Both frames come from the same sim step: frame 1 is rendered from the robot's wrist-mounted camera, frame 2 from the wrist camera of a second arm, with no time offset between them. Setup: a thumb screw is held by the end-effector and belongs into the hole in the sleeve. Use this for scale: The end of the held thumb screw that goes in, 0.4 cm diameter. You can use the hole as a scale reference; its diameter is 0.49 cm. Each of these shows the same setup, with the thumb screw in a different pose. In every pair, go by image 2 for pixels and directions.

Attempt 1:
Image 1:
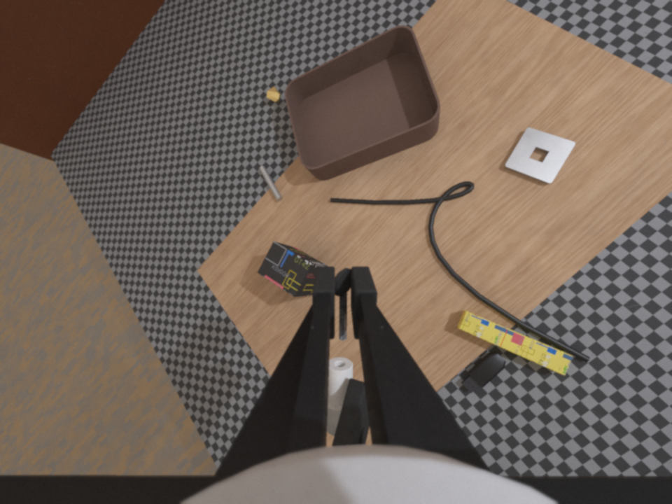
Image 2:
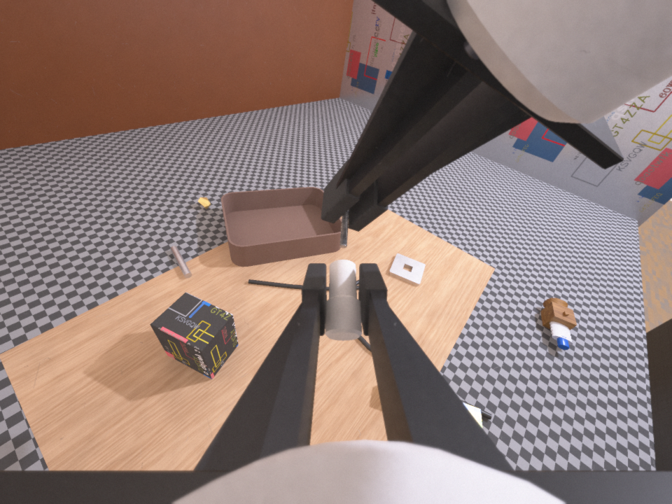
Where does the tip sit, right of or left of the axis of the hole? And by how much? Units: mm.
0.6 mm right
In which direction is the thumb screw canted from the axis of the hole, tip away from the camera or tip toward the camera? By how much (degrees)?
7.3 degrees away
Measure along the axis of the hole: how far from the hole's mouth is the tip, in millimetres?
12.6 mm

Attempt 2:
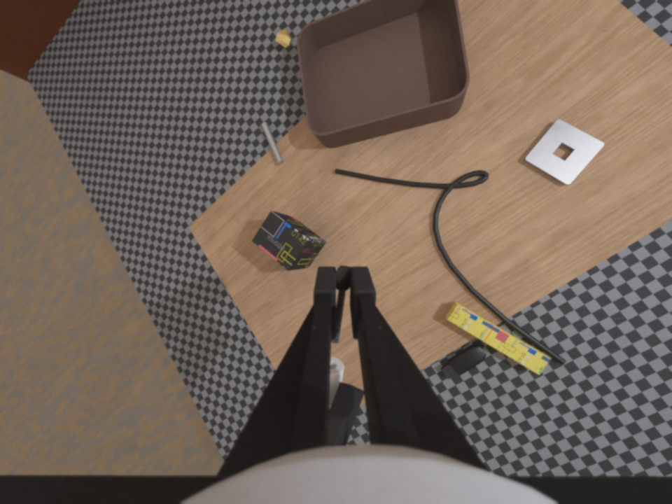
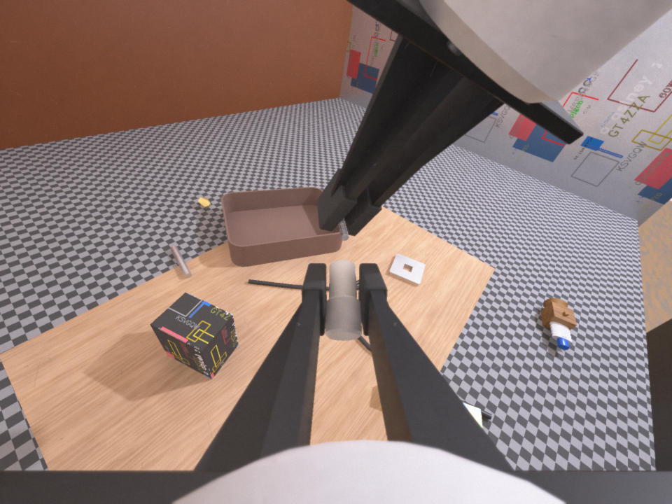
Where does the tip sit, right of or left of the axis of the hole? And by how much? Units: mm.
1.6 mm right
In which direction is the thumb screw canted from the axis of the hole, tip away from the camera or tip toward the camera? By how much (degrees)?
16.9 degrees toward
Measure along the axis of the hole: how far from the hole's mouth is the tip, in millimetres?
14.9 mm

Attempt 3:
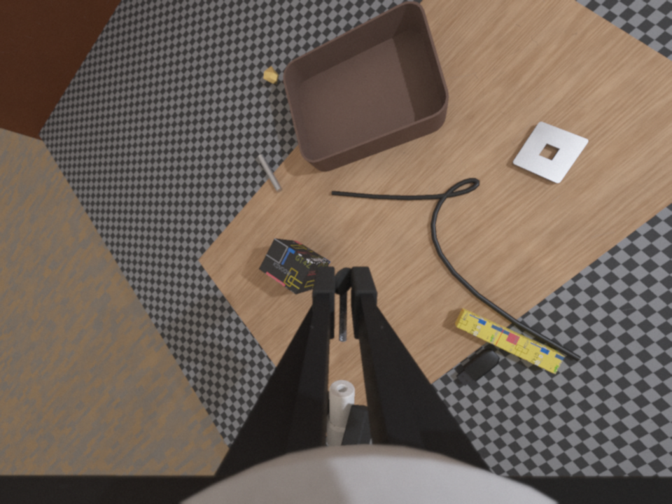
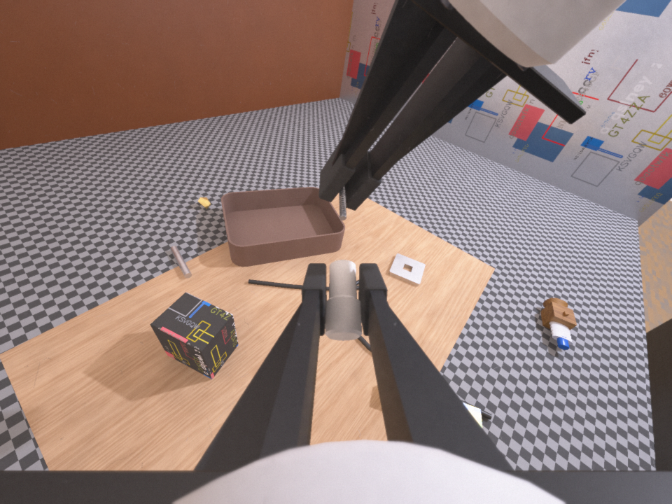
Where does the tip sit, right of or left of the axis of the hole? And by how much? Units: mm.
0.7 mm right
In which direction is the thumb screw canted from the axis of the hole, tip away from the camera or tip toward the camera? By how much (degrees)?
2.0 degrees toward
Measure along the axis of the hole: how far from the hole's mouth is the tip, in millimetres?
29.0 mm

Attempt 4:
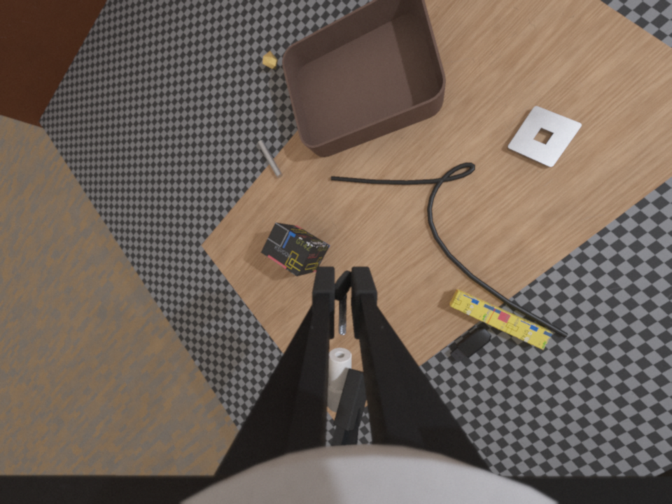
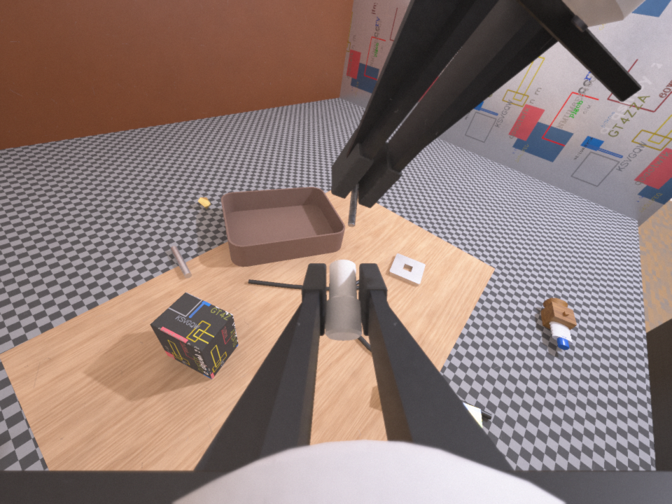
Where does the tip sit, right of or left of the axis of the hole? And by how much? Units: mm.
5.0 mm right
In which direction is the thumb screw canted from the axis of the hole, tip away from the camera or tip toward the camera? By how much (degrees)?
11.6 degrees away
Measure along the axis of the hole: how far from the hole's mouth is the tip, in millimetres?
19.7 mm

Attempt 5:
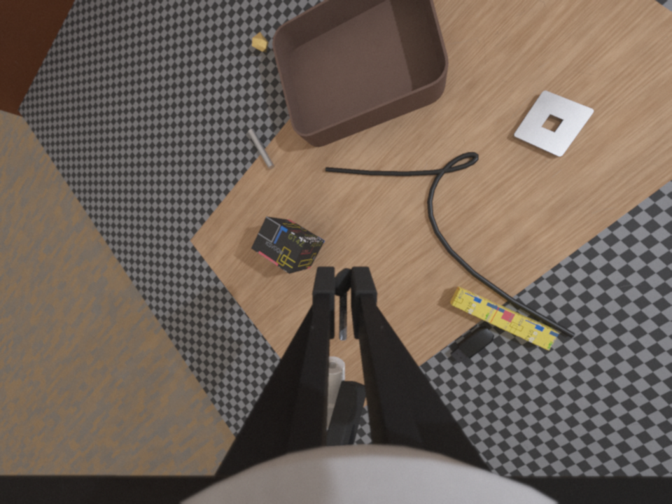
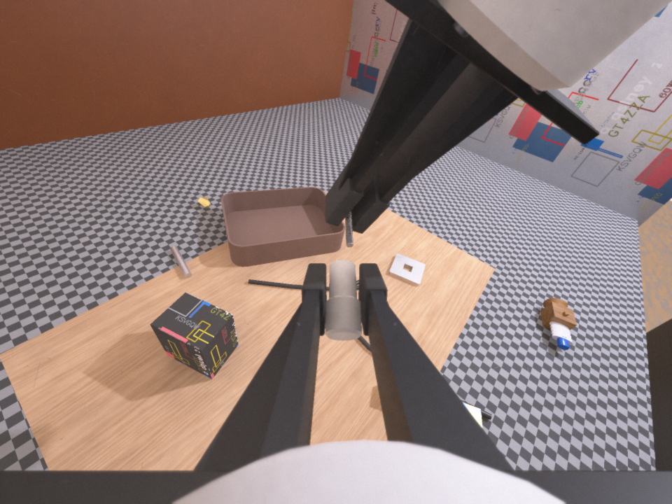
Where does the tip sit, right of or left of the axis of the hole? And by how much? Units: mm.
3.9 mm right
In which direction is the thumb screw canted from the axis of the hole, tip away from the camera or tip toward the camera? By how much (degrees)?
1.1 degrees toward
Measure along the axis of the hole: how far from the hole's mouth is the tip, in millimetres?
14.4 mm

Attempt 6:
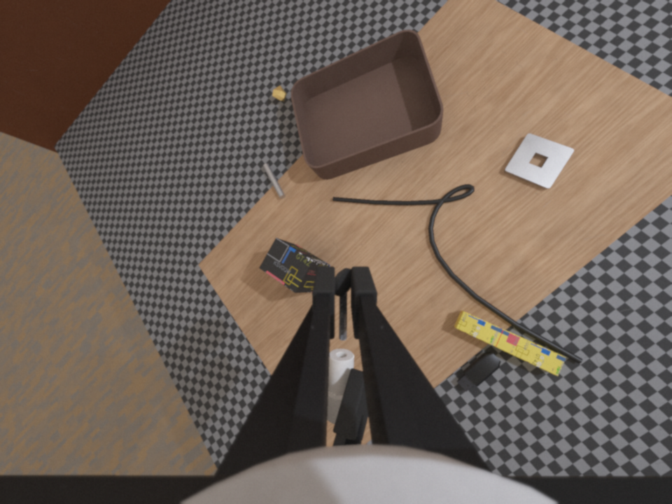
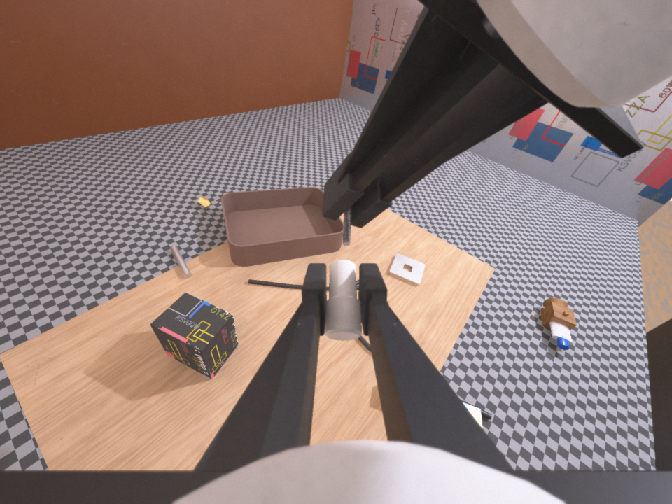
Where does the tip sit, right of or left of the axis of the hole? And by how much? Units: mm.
2.2 mm right
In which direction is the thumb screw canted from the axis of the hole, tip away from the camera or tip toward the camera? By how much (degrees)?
8.2 degrees away
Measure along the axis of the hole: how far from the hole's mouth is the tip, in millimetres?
10.6 mm
